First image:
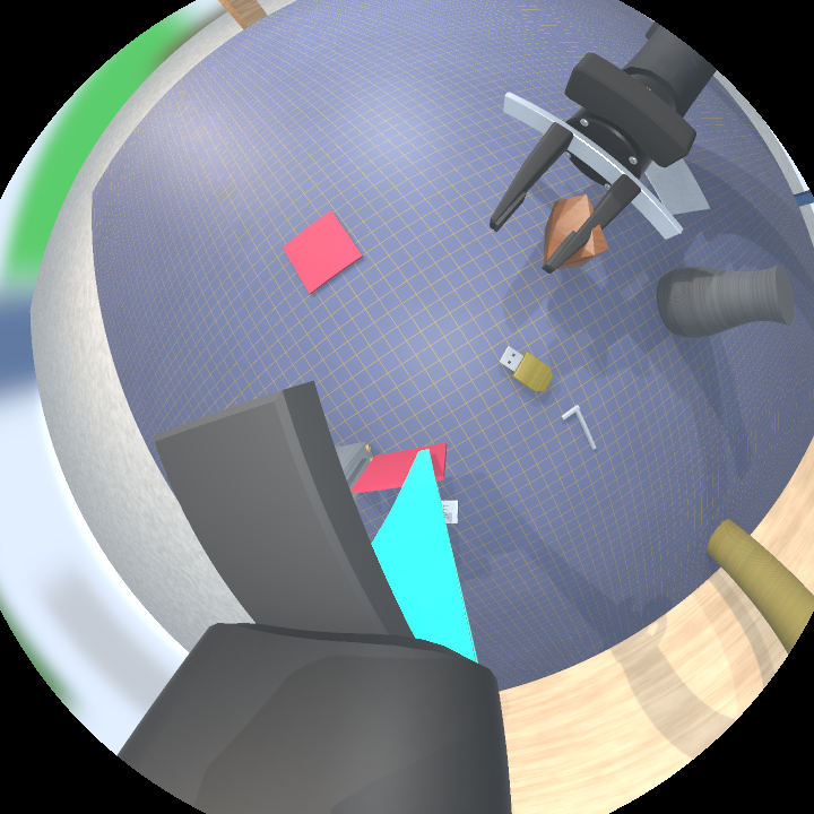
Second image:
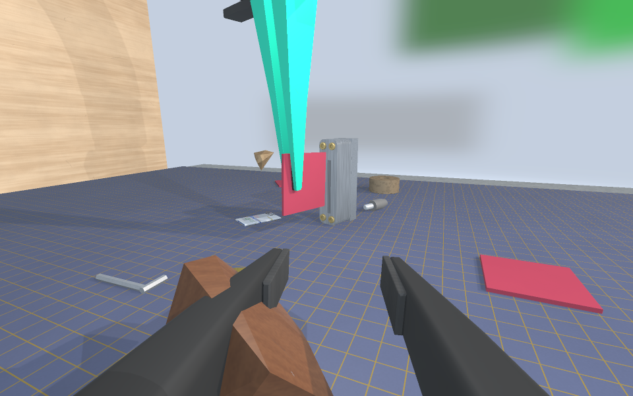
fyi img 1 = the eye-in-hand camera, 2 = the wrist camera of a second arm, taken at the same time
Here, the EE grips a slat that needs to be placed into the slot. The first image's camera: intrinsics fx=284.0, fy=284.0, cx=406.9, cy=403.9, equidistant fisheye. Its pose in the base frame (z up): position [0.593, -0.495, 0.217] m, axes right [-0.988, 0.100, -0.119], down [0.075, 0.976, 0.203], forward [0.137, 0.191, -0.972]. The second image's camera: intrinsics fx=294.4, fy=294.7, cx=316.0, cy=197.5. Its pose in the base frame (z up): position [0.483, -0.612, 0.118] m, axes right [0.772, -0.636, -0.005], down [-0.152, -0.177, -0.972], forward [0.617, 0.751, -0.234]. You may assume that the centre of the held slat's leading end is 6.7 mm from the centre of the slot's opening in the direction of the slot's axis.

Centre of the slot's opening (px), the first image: (357, 469)
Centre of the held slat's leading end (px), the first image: (364, 472)
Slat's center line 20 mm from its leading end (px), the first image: (397, 467)
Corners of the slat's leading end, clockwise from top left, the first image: (374, 456), (375, 459), (352, 493), (350, 489)
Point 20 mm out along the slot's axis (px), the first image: (389, 463)
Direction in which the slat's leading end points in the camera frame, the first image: [-0.95, 0.22, 0.20]
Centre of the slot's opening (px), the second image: (329, 187)
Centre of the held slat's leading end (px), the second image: (324, 179)
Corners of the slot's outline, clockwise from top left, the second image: (327, 160), (331, 160), (330, 213), (327, 212)
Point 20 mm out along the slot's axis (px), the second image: (313, 191)
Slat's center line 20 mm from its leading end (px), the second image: (307, 181)
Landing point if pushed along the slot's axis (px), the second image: (329, 178)
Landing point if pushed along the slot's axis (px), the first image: (353, 474)
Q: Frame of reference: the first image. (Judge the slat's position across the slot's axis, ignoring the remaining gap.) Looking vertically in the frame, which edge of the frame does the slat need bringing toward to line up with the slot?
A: The top edge
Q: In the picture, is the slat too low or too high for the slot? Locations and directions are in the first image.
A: It's too low in the picture.
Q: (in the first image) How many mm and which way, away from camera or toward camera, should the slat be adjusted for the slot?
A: 7.4 mm away from the camera.
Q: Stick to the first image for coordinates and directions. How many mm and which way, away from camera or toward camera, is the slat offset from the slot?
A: 7.4 mm toward the camera.
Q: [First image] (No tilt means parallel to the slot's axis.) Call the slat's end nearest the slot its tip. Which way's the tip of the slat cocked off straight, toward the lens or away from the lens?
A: Away
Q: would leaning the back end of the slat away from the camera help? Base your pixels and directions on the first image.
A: yes
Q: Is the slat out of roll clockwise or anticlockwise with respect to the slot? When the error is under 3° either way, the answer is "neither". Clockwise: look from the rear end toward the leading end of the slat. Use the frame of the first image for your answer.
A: neither
